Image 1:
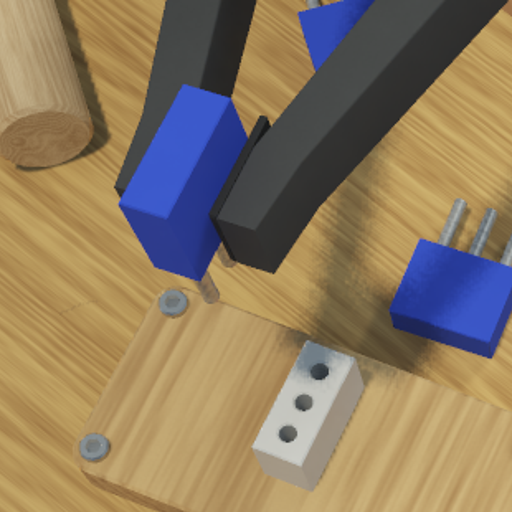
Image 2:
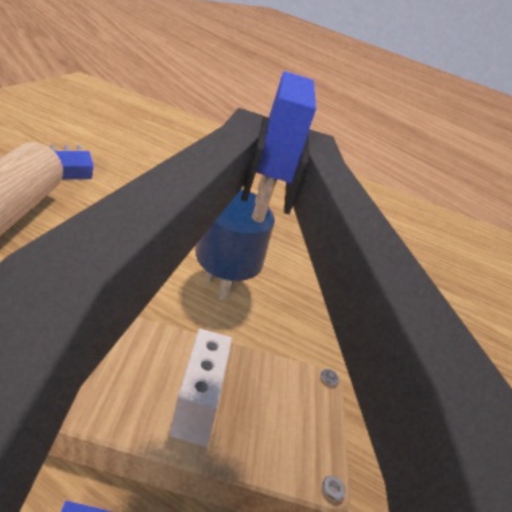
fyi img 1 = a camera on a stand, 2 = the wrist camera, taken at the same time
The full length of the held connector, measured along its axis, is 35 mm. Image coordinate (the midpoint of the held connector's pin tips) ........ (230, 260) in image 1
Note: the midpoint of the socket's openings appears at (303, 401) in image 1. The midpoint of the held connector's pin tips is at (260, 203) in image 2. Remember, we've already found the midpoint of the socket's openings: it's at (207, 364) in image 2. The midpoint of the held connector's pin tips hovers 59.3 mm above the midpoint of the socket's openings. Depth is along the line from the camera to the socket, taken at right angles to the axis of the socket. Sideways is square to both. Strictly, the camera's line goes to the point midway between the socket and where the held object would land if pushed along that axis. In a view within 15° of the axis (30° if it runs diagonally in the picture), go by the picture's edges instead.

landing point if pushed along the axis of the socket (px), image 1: (286, 395)
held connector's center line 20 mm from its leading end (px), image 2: (281, 139)
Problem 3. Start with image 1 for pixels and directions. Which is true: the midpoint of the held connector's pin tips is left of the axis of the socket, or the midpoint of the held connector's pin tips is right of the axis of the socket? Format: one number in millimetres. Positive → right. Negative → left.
-3
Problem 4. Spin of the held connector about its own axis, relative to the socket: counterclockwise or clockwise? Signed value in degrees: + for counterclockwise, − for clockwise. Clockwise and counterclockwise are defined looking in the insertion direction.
+2
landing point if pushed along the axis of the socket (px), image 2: (219, 367)
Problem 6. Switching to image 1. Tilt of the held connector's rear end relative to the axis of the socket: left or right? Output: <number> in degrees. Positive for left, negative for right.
+2
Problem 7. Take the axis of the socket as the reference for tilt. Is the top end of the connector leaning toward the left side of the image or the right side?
Left side
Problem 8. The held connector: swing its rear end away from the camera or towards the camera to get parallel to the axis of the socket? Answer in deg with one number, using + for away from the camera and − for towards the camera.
-3
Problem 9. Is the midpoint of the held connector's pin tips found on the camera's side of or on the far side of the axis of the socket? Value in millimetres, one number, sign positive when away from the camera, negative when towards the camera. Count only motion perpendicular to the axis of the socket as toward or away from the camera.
+3
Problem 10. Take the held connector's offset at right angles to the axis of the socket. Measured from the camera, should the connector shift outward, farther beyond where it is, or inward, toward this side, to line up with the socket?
Inward
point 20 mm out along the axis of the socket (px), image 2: (219, 313)
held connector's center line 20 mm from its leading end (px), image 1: (199, 200)
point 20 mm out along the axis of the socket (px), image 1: (287, 361)
